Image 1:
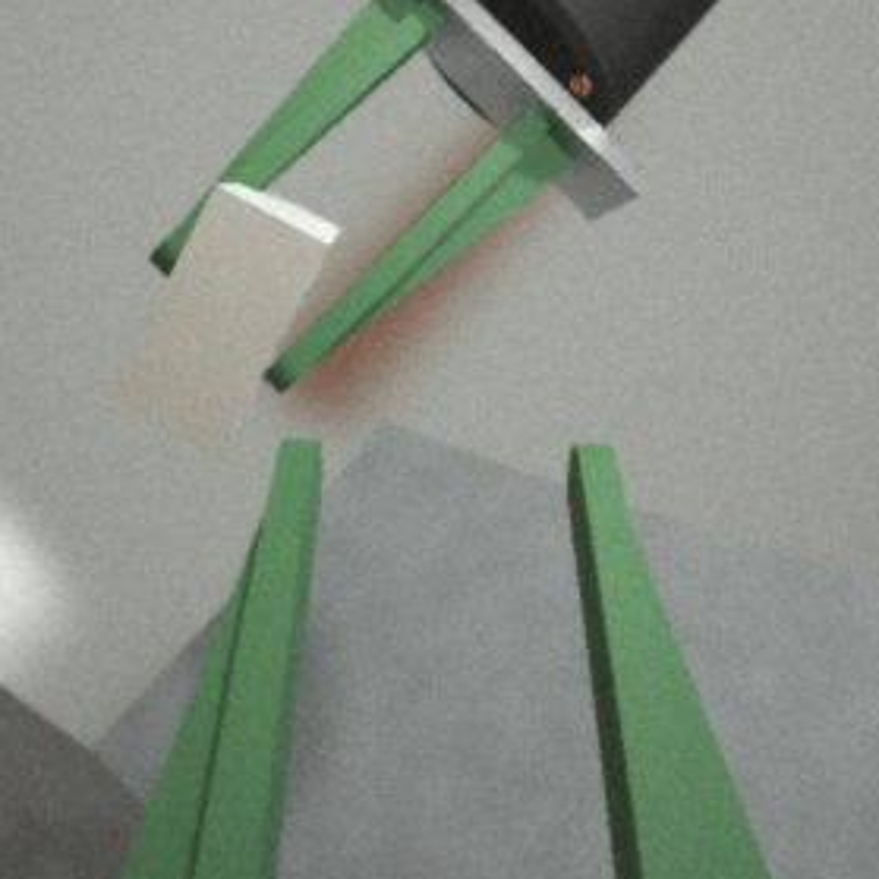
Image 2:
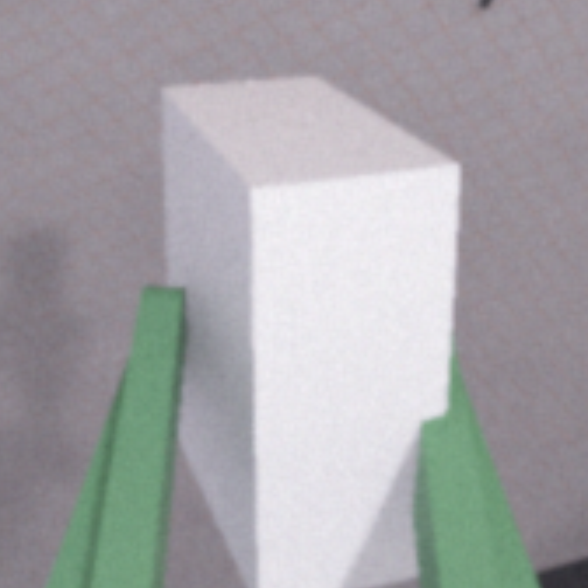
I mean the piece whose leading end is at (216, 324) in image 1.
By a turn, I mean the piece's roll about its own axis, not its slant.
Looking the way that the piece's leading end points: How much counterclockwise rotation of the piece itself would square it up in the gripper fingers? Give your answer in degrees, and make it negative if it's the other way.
18

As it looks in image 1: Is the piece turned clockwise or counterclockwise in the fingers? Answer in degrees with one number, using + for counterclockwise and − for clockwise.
18
